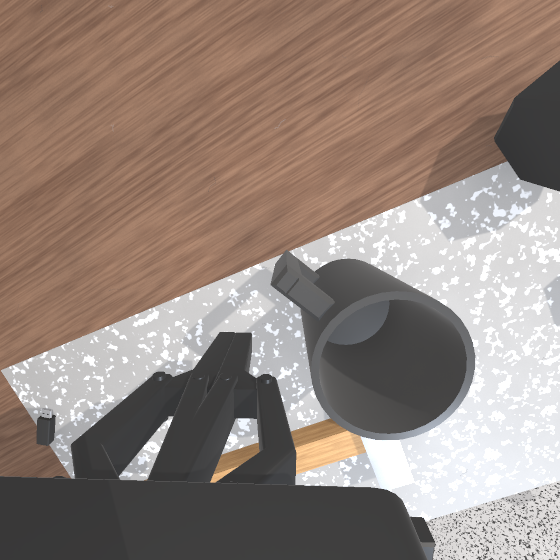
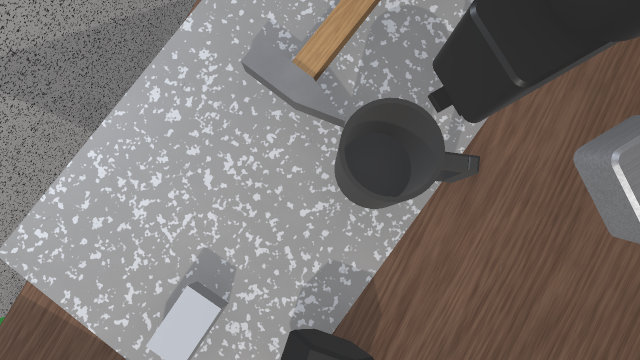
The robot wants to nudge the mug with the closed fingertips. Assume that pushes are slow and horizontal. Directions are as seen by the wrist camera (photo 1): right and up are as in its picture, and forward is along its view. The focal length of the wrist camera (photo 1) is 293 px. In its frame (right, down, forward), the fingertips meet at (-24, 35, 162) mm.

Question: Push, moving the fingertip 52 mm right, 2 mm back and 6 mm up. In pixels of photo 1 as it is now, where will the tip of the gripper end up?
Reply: (330, 333)

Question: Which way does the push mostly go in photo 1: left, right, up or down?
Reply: right

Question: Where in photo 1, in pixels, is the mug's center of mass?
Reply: (352, 318)

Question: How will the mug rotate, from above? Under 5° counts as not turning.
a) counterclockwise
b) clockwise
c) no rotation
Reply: c

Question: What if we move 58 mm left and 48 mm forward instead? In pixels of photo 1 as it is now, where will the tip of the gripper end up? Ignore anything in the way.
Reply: (165, 328)

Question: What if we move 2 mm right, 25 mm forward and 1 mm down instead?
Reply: (245, 335)

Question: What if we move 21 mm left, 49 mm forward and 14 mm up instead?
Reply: (216, 308)

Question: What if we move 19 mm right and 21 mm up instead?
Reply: (269, 303)

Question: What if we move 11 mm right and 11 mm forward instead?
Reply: (256, 338)

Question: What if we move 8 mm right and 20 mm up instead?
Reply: (249, 307)

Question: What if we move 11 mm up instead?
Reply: (235, 322)

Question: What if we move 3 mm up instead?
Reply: (235, 337)
